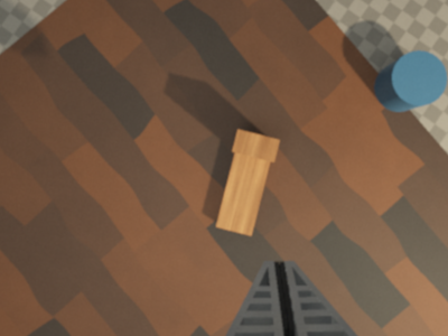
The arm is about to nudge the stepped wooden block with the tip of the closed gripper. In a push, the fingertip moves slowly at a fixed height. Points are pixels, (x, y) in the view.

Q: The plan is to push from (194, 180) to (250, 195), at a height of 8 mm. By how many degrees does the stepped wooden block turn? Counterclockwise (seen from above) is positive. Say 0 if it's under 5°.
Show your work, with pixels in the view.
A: In the view, it goes mostly right.
The center of mass is at (249, 169).
The push's line passes below the center of mass.
Pushing right, below the center of mass, turns it counterclockwise.
Answer: 42
